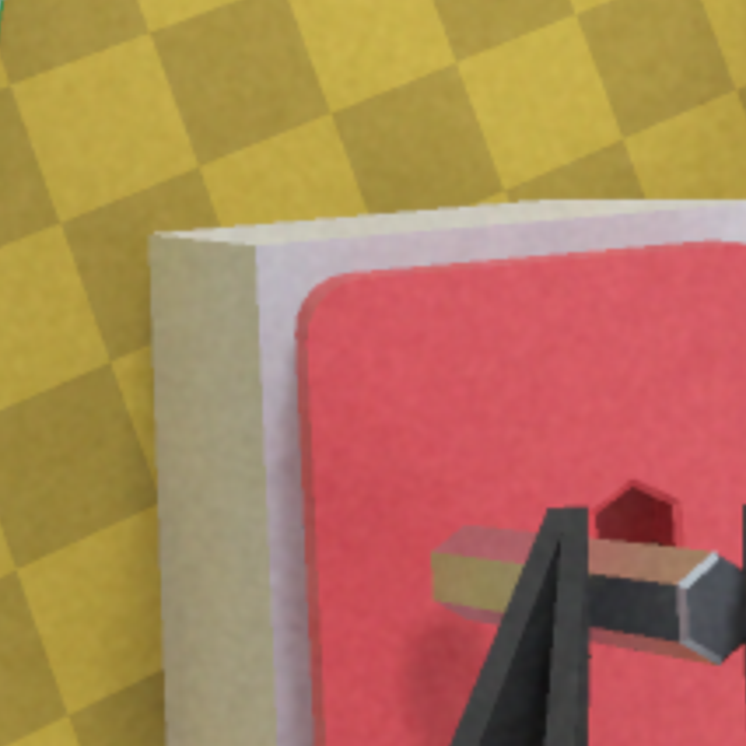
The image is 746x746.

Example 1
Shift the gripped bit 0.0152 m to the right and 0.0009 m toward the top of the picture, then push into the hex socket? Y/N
No. Tilt the gripped bit's tail end 19° to the left and 4° toward the bottom of the picture, pivoting on its tip. Twist it 4° anticlockwise, as seen from its tail end. Then make that move, and push it straight in.
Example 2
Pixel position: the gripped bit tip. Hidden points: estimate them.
[463, 571]
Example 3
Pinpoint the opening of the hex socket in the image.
[637, 535]
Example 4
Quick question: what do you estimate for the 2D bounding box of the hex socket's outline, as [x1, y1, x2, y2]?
[597, 489, 677, 581]
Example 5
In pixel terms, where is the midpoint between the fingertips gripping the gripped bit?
[666, 581]
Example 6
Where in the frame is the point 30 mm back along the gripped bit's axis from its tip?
[688, 604]
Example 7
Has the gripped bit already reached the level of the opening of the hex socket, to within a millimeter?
No
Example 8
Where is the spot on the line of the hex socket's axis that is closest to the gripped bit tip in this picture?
[660, 550]
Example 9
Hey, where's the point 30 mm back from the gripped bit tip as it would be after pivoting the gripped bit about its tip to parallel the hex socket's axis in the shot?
[540, 656]
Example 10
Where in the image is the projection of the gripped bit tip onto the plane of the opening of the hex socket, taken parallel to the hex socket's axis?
[448, 555]
